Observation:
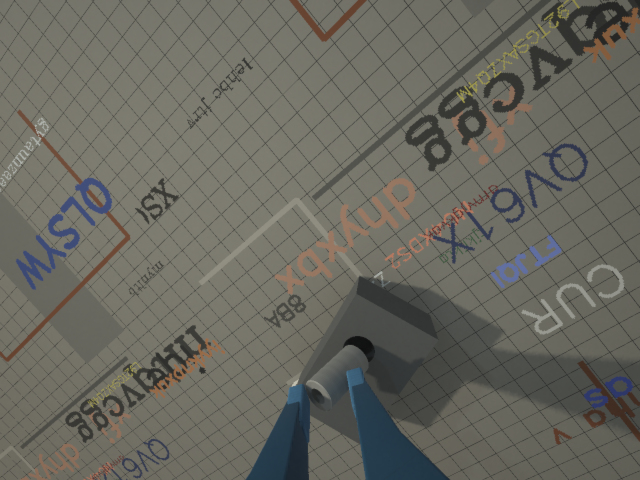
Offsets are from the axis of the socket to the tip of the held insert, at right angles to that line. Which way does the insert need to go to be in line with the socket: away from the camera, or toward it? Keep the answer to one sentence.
It needs to go toward the camera.
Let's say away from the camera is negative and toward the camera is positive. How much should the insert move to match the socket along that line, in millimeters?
+2 mm
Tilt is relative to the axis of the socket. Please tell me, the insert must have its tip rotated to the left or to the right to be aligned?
To the left.
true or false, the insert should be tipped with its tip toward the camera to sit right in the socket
false
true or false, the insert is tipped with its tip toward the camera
true
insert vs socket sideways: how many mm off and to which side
1 mm, left
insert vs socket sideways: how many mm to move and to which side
1 mm, right
